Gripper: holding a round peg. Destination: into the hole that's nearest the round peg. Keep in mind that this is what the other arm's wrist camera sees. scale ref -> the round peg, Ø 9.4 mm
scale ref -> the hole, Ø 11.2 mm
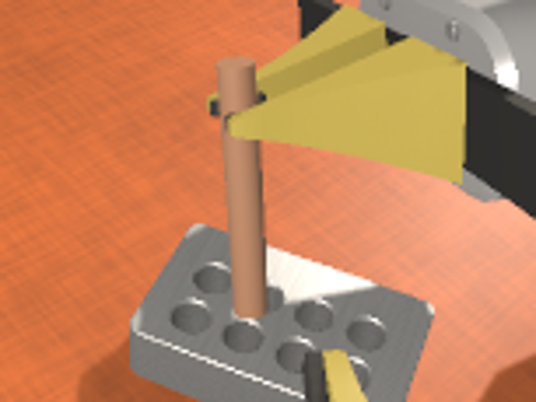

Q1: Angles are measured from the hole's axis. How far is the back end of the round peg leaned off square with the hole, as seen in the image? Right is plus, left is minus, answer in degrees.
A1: -10°
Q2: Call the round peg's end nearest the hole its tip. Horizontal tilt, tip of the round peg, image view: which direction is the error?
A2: Right
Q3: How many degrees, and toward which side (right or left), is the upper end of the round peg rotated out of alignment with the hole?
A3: 10° to the left
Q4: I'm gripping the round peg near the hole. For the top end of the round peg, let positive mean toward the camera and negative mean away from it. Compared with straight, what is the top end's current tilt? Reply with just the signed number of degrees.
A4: -17
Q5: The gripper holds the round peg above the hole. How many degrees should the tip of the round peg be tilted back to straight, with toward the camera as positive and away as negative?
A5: -17°
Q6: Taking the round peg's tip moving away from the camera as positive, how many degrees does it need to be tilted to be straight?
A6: 17°
